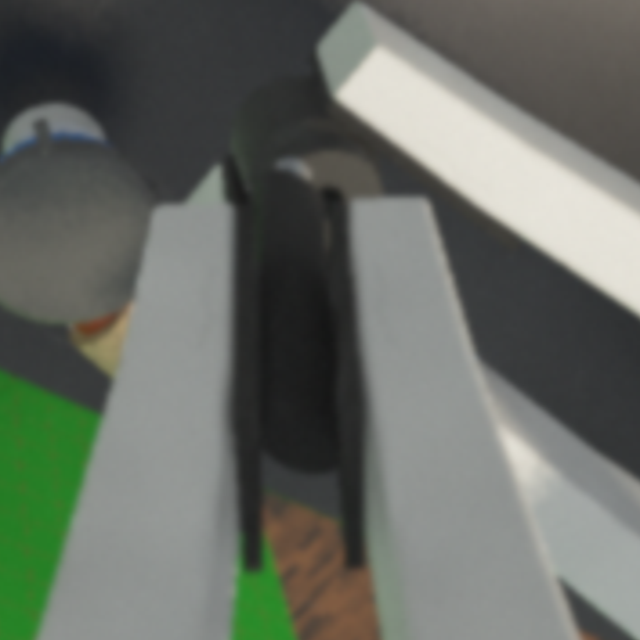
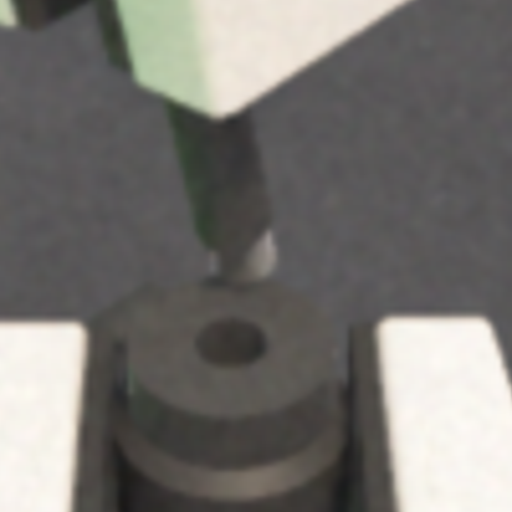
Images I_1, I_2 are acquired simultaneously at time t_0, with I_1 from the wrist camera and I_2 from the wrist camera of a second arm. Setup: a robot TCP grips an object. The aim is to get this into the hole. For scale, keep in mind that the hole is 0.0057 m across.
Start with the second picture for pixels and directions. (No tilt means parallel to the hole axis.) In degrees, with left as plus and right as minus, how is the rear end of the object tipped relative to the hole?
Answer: +10.2°

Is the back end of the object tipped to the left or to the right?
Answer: left

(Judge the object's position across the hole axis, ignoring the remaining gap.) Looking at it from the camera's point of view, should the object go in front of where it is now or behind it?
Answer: front

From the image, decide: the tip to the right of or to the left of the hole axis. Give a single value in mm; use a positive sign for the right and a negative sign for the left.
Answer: 1.1

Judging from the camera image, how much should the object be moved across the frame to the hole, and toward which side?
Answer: 1.1 mm toward the left
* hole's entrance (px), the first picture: [325, 203]
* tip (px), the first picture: [290, 173]
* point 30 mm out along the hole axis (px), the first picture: [378, 321]
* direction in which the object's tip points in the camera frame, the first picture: [-0.04, -0.60, 0.80]
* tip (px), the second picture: [245, 266]
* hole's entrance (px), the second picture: [231, 343]
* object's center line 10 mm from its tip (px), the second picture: [221, 162]
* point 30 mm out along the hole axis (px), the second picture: [227, 12]
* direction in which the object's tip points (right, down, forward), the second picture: [0.17, 0.77, 0.62]
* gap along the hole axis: 1.2 mm
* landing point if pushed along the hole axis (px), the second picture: [245, 277]
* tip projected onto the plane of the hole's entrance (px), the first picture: [288, 169]
